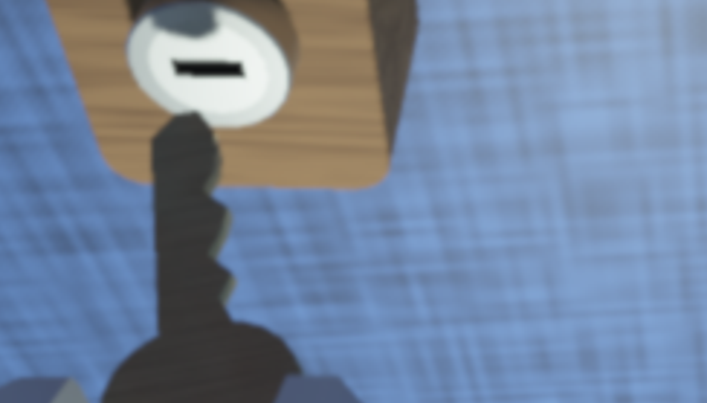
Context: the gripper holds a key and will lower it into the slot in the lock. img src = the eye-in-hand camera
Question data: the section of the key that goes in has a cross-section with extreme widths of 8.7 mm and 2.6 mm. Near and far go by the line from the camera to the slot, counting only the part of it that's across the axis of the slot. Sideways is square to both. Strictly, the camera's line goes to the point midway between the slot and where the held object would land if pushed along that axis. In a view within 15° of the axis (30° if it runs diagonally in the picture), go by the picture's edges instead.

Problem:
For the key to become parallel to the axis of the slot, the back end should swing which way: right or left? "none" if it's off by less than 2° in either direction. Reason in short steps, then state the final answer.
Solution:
Leading end at (189, 117)
30 mm back along its center line: (202, 339)
If it were straight, that would be at (113, 306)
The difference has a component of 95.8 px right
At about 9.84 px/mm, that's 95.8 / 9.84 = 9.7 mm
Its back end leans asin(9.7 / 30) = 19° that way, so its leading end points left
=> left
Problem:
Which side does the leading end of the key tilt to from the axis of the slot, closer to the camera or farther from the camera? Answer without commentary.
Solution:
closer
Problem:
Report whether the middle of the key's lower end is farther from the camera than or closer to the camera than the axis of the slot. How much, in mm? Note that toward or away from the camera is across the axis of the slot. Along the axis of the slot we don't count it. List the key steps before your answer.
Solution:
Leading end at (189, 117), slot at (208, 68)
Gap along the axis ≈ 9.5 mm
Pushed straight in, it lands at (208, 69)
Its miss has a component of 0.3 px farther from the camera
Scale that way ≈ 5.79 px/mm
Offset = 0.3 / 5.79 = 0.1 mm
=> 0.1 mm farther
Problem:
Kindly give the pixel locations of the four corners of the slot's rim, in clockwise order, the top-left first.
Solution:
(169, 58), (242, 60), (247, 78), (175, 76)
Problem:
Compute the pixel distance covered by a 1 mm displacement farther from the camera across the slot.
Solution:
5.8
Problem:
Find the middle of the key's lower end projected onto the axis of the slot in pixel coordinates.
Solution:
(189, 117)
